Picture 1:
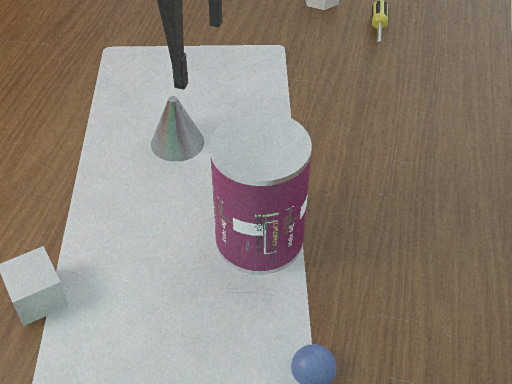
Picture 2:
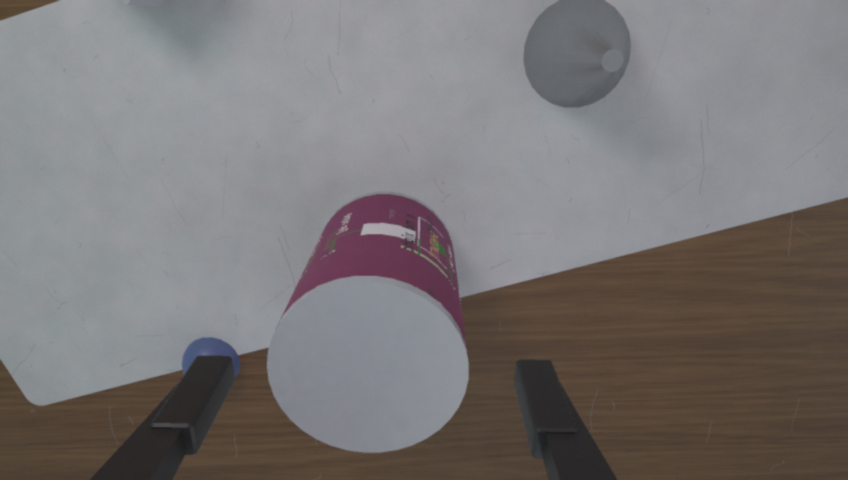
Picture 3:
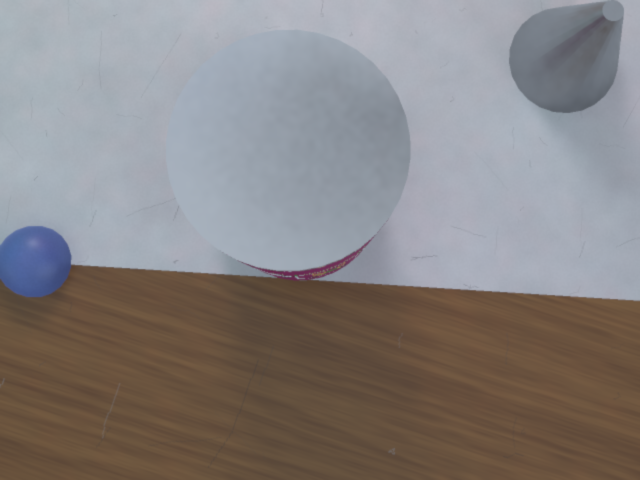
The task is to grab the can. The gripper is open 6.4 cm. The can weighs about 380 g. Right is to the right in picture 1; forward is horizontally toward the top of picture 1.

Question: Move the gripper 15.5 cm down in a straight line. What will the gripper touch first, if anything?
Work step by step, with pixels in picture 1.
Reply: Path of the gripper's tip: (199, 53) to (210, 205)
Height above the table: 17.5 cm to 2.0 cm
Nothing is in the way.
Answer: Nothing
